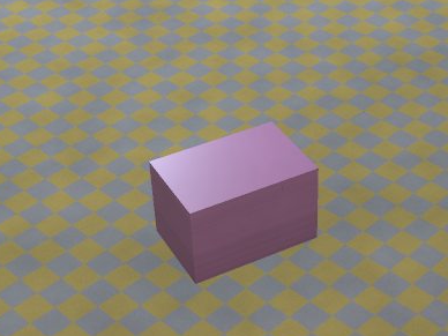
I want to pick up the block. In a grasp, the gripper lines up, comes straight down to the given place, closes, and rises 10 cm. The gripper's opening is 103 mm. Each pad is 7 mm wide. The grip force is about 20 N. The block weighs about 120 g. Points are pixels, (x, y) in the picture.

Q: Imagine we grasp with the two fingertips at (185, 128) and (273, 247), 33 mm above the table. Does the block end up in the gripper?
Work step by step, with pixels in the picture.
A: Way in: clear.
The fingers overlap it by 10 mm from their tips.
Width at the pads: 44 mm
Once gripped, the pads press on it head-on.
Weight: about 120 g
Center of mass: (234, 200), 4 mm horizontally from the middle of where it's gripped
The pads can hold that.
Answer: Yes.
